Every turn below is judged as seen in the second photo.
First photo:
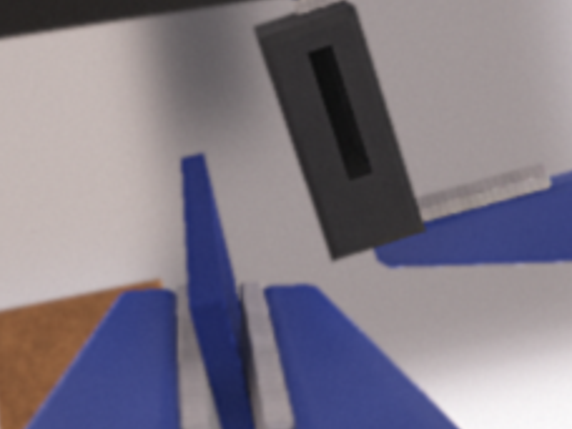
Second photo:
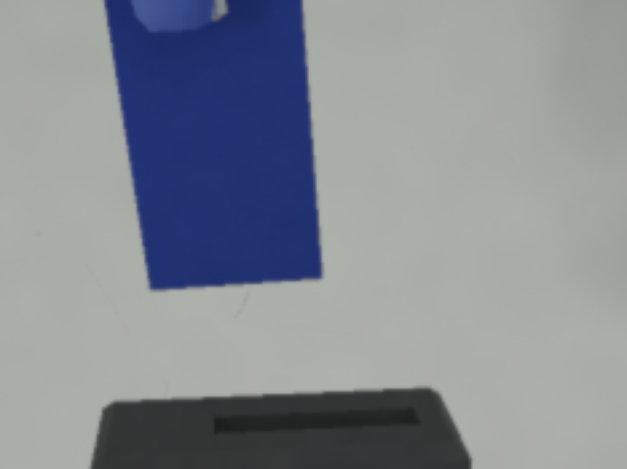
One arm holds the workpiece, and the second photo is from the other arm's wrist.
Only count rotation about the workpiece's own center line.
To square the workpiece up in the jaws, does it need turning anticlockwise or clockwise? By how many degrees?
12° clockwise
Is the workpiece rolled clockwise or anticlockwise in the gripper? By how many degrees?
12° anticlockwise
